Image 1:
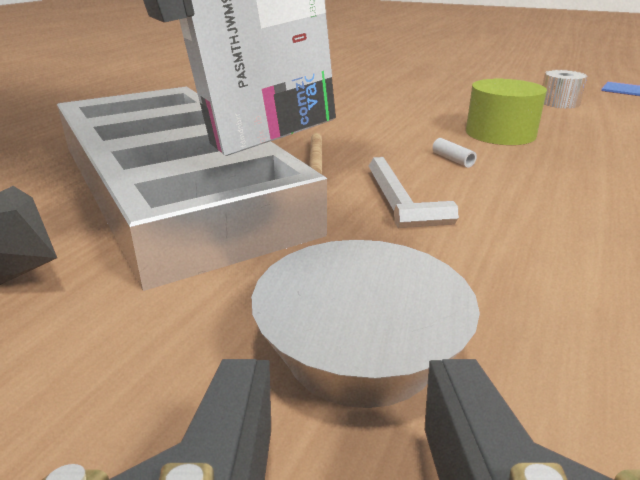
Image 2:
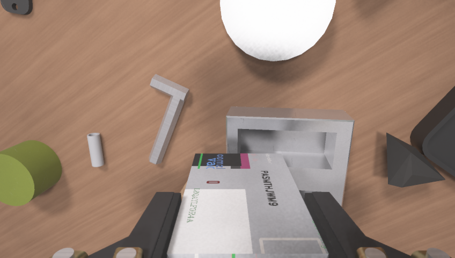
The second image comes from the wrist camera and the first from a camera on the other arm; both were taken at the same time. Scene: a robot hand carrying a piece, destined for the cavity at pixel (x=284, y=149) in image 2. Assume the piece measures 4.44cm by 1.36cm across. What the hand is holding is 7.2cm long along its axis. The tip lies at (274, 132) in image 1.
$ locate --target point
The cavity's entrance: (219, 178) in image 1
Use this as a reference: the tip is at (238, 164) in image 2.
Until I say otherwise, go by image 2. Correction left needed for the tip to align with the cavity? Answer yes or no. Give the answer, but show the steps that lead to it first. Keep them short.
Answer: Tip at (238, 164), cavity at (284, 149)
Gap along the axis ≈ 10.1 mm
Pushed straight in, it lands at (239, 157)
Its miss has a component of 44.9 px left
Scale that way ≈ 1.82 px/mm
Offset = 44.9 / 1.82 = 24.7 mm
So: no

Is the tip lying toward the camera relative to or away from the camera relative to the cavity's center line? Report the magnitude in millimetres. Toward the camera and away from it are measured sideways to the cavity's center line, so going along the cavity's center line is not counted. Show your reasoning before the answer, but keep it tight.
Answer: Image 2: tip at (238, 164), cavity at (284, 149)
Image 1: tip at (274, 132), cavity at (219, 178)
Let g be the gap along the axis, d the offset away from image 2's camera, and s the offset to the right in image 2
s ≈ -24.6 mm
In image 2 it looks 4.3 mm out along the axis: 0.37 g + 0.91 d + 0.2 s = 4.3
In image 1 it looks 14.7 mm out along the axis: 0.92 g + 0.37 d - 0.13 s = 14.7
Solving: g = 10.1 mm, d = 6.0 mm
So: away, 6.0 mm
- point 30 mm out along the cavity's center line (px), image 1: (209, 89)
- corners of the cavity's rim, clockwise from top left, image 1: (133, 183), (273, 154), (300, 173), (151, 208)
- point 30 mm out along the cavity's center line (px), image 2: (289, 174)
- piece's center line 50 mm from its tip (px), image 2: (243, 225)
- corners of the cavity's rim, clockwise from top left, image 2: (237, 128), (336, 132), (332, 169), (237, 164)
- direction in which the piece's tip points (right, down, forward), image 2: [0.00, -0.31, 0.95]
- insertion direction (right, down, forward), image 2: [0.13, -0.30, 0.94]
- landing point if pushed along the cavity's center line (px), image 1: (275, 159)
